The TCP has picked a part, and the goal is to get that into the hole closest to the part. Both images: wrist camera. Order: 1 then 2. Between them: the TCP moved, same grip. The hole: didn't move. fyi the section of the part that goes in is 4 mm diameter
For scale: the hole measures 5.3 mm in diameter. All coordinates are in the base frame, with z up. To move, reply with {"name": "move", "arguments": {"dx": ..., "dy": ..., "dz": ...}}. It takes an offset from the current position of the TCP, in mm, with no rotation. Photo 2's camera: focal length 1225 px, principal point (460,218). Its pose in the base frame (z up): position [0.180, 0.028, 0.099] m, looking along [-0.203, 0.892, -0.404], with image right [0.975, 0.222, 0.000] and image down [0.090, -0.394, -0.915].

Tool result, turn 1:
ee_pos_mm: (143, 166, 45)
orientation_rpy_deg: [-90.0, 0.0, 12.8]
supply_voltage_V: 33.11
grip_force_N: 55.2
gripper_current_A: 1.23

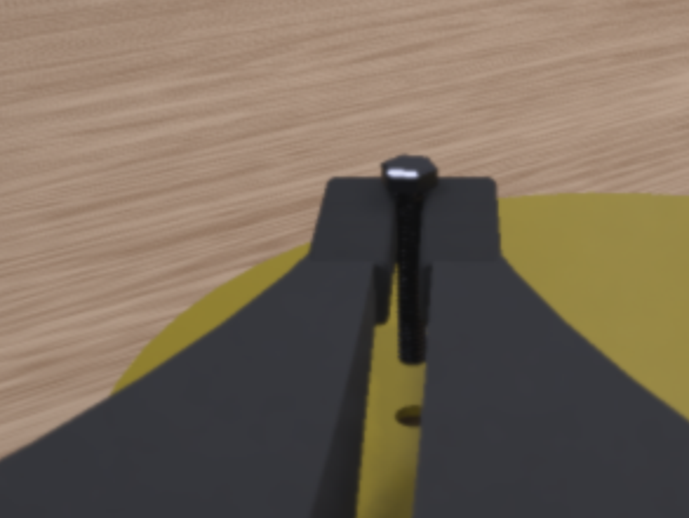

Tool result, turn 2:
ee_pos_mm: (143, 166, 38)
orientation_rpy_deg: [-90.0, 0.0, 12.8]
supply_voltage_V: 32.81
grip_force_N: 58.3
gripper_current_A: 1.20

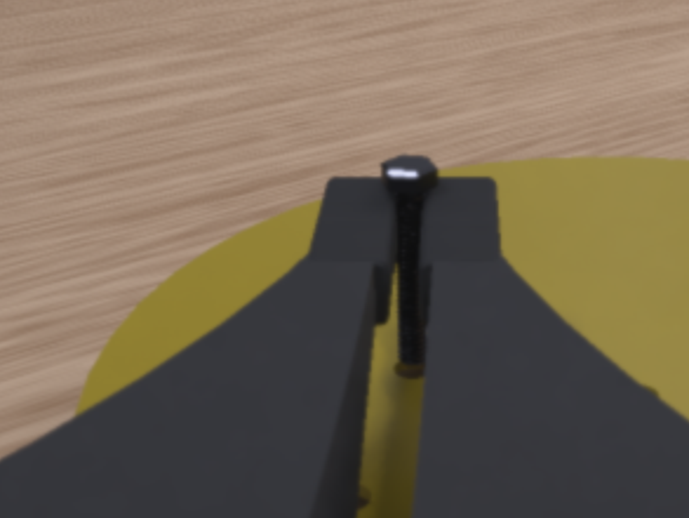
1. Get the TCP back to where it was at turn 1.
{"name": "move", "arguments": {"dx": 0, "dy": 0, "dz": 7}}
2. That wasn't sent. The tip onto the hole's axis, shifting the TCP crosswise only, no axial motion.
{"name": "move", "arguments": {"dx": 0, "dy": 1, "dz": 0}}
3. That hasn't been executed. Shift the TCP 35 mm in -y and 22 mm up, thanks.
{"name": "move", "arguments": {"dx": 0, "dy": -35, "dz": 22}}
